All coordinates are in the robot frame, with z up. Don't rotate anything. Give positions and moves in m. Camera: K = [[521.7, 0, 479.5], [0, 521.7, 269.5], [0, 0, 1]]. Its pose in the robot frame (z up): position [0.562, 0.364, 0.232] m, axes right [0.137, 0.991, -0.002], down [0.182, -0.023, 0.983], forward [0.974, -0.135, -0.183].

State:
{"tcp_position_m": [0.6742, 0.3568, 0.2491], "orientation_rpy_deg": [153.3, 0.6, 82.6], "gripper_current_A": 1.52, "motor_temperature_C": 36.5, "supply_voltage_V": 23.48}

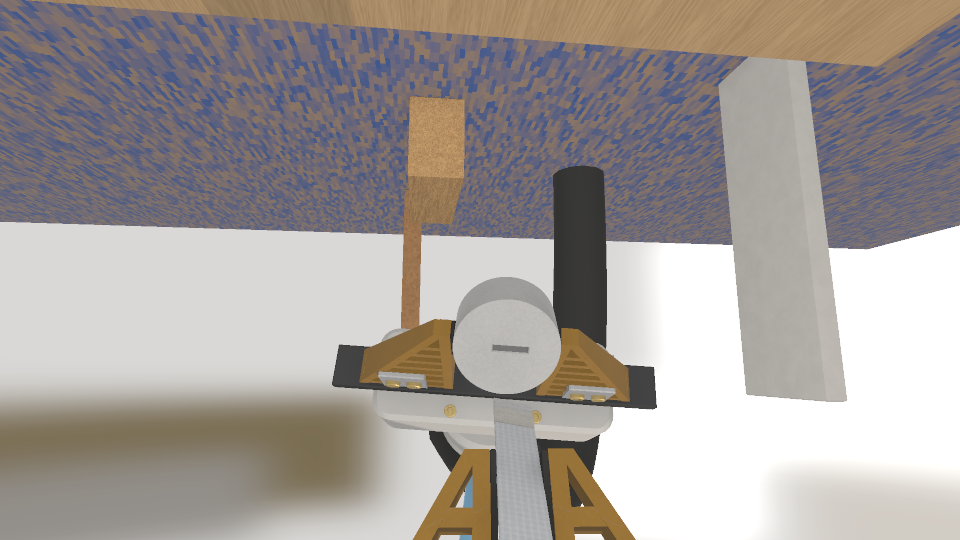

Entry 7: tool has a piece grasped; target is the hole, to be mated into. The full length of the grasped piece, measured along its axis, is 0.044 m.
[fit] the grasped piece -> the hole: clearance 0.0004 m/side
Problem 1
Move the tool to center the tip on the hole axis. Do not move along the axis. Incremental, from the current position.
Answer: [-0.0019, 0.0003, -0.0030]

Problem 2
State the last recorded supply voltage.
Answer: 23.48 V
